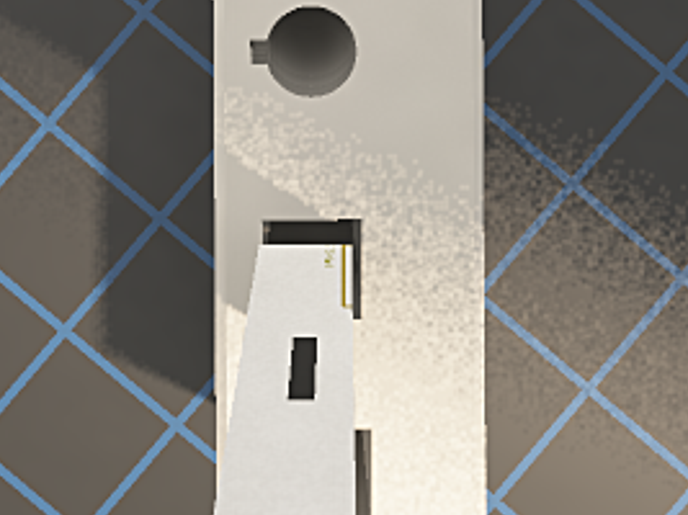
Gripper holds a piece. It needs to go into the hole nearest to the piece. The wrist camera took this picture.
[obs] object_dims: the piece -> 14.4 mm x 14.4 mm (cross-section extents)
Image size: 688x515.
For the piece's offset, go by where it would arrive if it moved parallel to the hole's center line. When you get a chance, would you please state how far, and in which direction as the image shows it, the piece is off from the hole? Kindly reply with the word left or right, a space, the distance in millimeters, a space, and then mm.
left 1.1 mm
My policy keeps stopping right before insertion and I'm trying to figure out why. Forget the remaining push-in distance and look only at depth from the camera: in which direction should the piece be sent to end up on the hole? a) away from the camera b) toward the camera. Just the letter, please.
b
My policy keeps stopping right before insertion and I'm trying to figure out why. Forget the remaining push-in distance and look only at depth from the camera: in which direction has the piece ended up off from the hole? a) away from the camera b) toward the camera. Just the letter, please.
a
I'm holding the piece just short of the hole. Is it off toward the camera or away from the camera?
It's off away from the camera.
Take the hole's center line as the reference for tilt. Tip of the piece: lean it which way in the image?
Left
